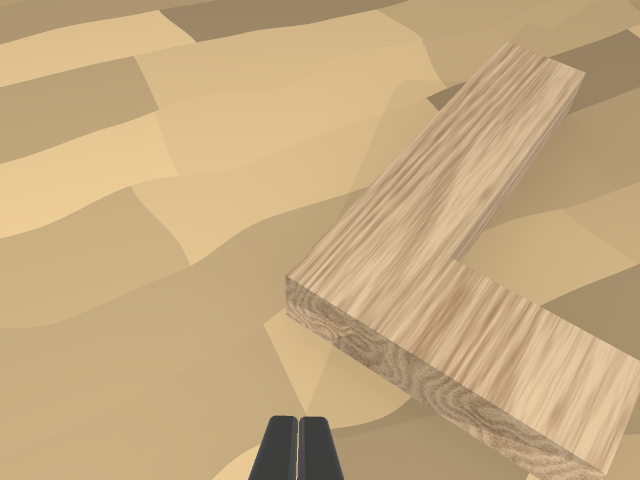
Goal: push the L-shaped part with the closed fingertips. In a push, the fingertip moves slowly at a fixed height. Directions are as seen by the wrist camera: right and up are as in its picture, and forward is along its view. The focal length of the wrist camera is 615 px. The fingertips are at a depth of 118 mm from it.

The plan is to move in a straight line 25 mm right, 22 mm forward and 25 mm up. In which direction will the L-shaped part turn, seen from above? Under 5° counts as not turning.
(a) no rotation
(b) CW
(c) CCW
a

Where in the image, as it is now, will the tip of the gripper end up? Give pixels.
[411, 298]
